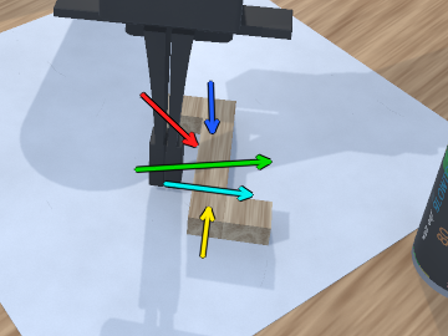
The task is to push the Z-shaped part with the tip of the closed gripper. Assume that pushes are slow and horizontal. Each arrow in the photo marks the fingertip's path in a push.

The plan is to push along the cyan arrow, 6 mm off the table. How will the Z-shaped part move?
It slides, and turns counterclockwise by about 40° (seen from above).
